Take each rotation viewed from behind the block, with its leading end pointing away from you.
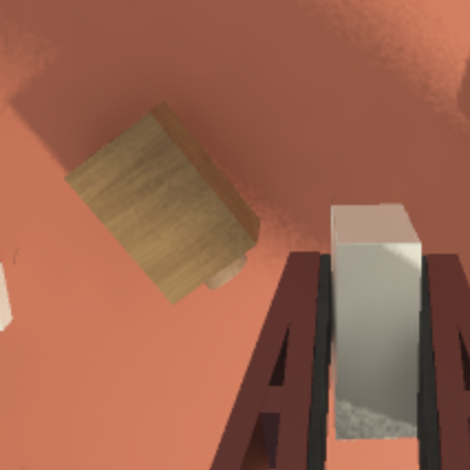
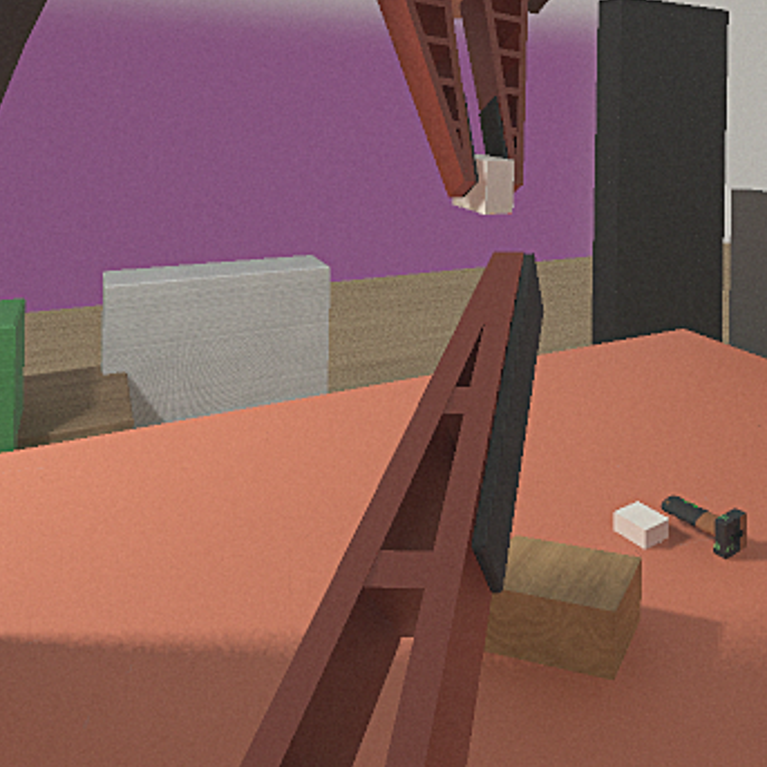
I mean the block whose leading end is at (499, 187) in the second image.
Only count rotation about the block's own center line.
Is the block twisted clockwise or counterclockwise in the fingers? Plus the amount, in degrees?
clockwise, 5°
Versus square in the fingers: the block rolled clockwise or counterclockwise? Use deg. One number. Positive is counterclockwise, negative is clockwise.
-5
